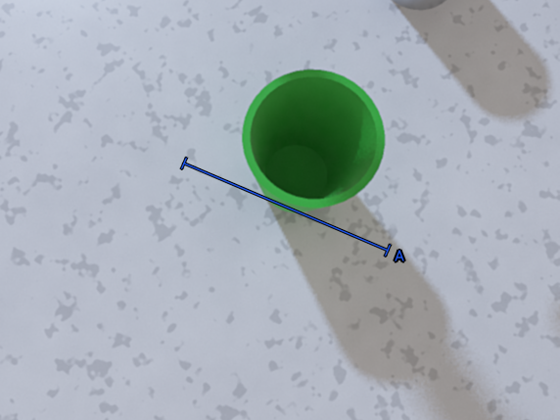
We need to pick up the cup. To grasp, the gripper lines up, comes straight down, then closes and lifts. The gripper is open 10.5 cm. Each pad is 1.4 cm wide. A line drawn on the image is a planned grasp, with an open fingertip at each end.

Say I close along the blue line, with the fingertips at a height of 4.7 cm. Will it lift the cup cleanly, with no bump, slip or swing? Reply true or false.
false
